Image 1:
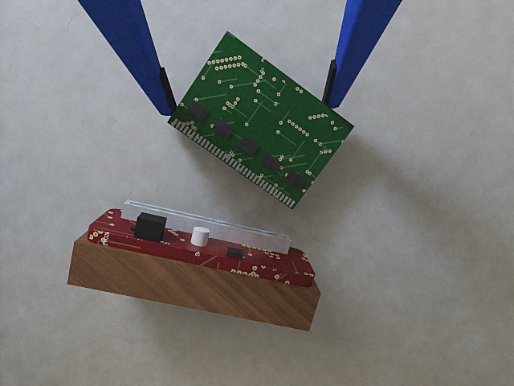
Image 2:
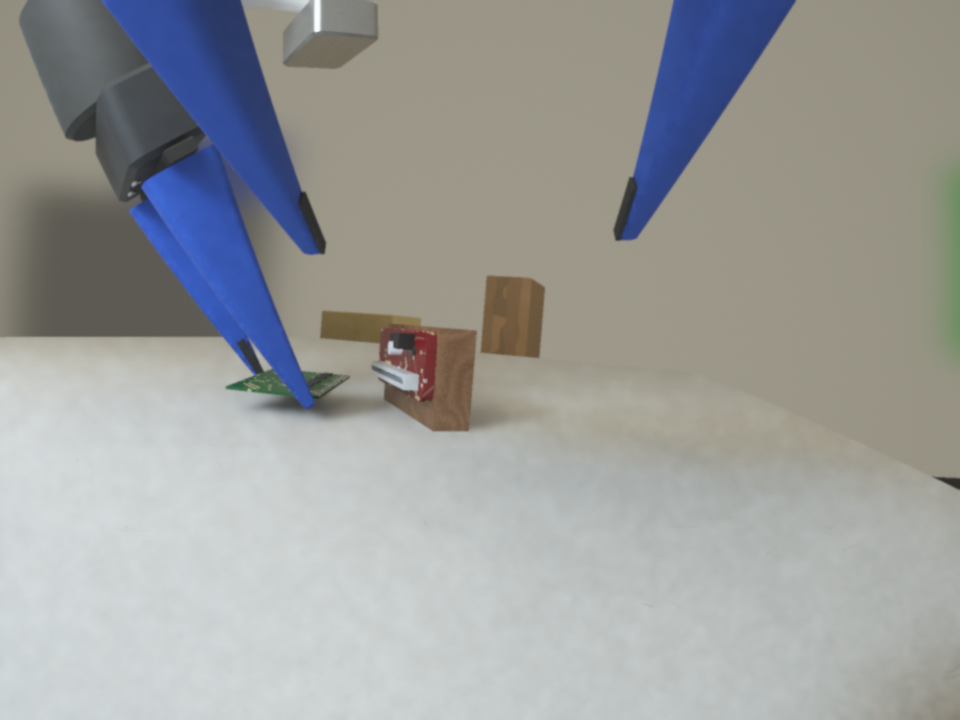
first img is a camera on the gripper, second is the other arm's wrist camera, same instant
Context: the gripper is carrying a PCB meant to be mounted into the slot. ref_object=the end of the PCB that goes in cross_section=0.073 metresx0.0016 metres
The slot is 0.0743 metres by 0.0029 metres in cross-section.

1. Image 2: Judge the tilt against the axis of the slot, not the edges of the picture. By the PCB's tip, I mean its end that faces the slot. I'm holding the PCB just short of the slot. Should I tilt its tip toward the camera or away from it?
Away from the camera.
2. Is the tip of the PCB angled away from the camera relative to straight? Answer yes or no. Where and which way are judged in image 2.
no
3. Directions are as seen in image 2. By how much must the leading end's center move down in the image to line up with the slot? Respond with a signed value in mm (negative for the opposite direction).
-8
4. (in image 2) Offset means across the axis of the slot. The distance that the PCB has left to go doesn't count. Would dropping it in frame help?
No
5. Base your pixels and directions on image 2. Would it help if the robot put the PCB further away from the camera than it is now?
No
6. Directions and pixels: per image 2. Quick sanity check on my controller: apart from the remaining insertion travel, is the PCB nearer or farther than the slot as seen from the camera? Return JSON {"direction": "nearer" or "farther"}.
{"direction": "farther"}
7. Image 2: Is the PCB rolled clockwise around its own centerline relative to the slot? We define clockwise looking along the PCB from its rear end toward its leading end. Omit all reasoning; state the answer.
Yes
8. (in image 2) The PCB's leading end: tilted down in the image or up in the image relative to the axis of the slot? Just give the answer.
Down
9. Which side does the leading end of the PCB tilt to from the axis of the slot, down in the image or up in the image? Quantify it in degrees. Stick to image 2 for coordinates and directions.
2.7° down
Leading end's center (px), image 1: (231,167)
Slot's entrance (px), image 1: (209,220)
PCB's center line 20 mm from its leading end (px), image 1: (255,132)
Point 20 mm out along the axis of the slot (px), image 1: (219,179)
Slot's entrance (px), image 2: (385,373)
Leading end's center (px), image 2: (336,386)
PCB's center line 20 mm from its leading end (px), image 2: (301,382)
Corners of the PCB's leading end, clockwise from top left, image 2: (320,395), (349,375), (349,378), (320,398)
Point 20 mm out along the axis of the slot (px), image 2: (349,371)
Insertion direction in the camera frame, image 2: [0.92, 0.05, 0.40]
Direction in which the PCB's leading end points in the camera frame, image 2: [1.00, 0.09, 0.04]
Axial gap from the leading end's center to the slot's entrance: 26 mm
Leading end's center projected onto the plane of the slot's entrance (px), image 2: (382,387)
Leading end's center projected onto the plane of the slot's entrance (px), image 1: (219,217)
